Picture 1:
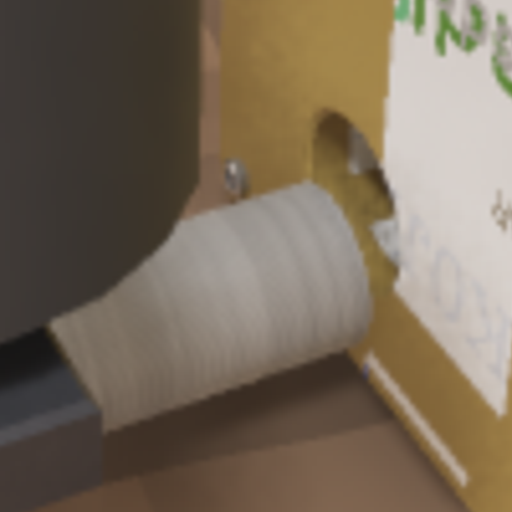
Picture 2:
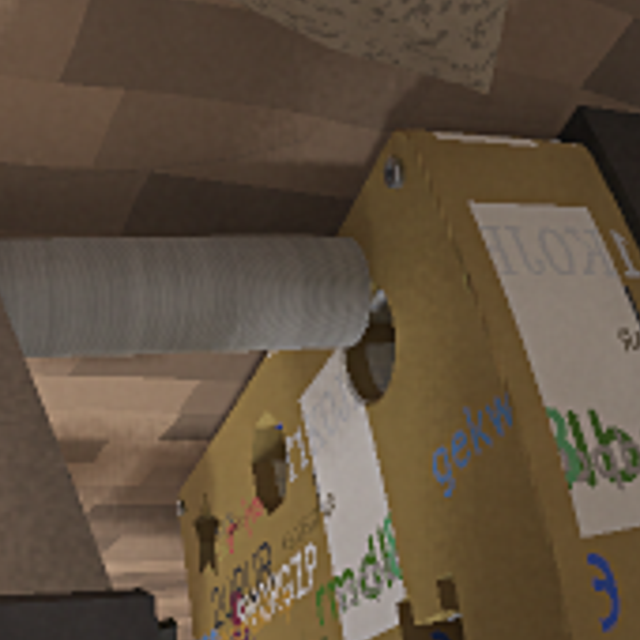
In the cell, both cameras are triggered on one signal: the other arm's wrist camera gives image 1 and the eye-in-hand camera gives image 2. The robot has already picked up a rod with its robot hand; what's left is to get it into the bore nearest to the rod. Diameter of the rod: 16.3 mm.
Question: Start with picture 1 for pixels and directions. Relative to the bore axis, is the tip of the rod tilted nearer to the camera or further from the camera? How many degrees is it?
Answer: 0°

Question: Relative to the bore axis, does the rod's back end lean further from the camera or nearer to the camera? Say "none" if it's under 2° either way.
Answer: none

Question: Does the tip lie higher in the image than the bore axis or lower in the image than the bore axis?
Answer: lower

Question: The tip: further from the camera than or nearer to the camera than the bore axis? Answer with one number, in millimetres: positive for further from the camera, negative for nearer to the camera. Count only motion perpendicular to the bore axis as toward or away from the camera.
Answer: 6.4

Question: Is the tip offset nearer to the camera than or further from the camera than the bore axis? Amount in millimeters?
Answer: further, 6.4 mm
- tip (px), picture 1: (327,263)
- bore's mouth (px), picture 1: (350,203)
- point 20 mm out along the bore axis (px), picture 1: (158,264)
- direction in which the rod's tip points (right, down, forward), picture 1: [0.90, -0.23, 0.36]
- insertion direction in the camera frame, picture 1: [0.90, -0.23, 0.36]
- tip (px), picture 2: (345,291)
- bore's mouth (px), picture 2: (364,342)
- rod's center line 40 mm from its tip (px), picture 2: (82,296)
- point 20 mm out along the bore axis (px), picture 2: (238,346)
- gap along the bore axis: 1.4 mm
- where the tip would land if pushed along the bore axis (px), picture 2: (353,291)
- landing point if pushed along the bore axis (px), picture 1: (340,259)
